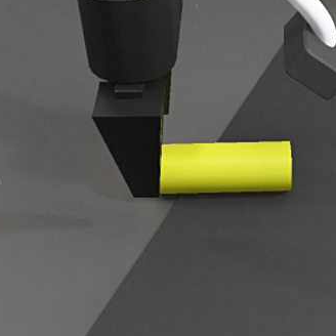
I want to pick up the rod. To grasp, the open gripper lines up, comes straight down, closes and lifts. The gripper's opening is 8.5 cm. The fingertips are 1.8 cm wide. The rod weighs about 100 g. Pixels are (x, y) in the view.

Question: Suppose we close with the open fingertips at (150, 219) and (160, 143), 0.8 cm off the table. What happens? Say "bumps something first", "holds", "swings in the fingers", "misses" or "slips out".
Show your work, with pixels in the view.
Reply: Way in: clear.
The fingers overlap it by 3.0 cm from their tips.
Width at the pads: 3.7 cm
Once gripped, the pads press on it head-on.
Weight: about 100 g
Center of mass: (222, 167), 5.0 cm horizontally from the middle of where it's gripped
The pads can hold that.
Answer: holds
